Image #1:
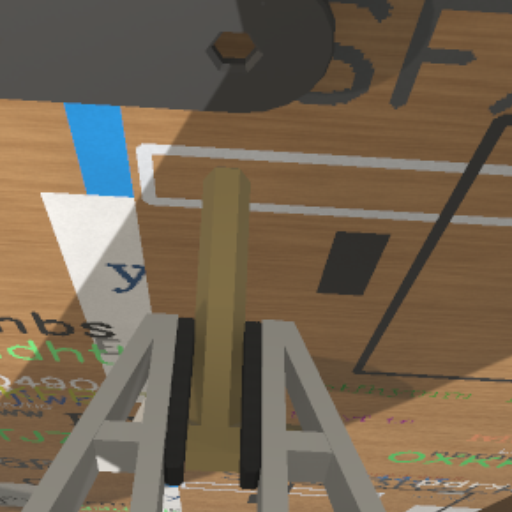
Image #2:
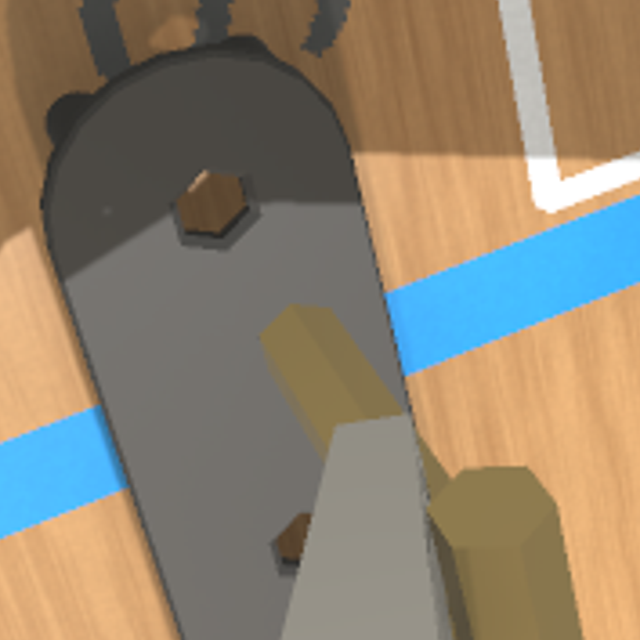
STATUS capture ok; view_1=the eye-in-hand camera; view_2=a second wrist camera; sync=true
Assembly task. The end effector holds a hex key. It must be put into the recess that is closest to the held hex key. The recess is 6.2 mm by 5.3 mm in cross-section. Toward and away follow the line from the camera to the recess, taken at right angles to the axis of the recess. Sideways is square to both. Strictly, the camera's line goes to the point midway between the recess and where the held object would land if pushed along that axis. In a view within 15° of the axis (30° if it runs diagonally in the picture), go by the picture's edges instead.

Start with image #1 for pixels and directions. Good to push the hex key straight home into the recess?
Yes. It's lined up and straight, so push it straight in.
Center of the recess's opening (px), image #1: (234, 52)
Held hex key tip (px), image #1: (227, 178)
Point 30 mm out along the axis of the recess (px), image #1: (223, 253)
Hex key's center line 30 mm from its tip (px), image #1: (215, 407)
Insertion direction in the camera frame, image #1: [0.05, -0.96, 0.29]
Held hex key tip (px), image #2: (297, 337)
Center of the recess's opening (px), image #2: (215, 209)
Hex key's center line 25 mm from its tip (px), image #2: (451, 573)
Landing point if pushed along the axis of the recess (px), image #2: (215, 209)
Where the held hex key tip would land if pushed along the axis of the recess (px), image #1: (234, 52)
